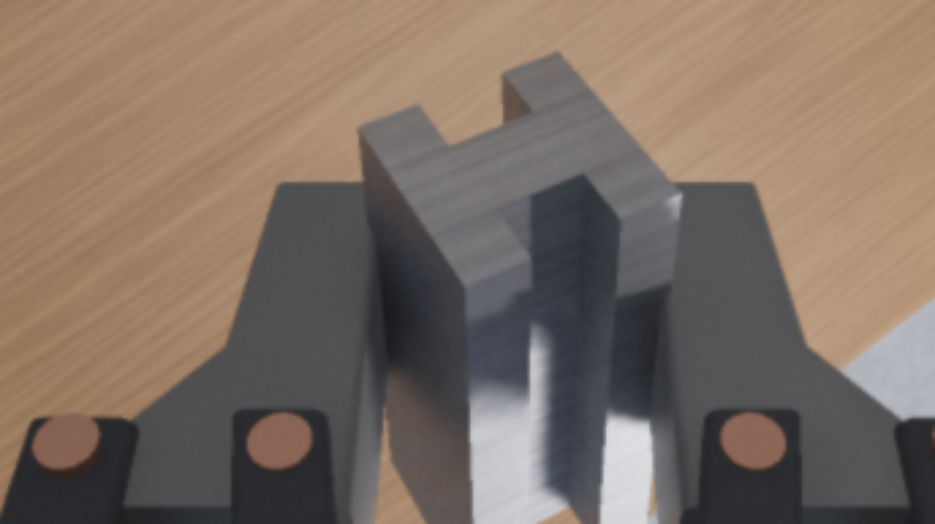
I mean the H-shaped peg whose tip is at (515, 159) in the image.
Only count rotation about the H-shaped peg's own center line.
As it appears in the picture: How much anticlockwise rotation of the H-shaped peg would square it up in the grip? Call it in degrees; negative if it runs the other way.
-29
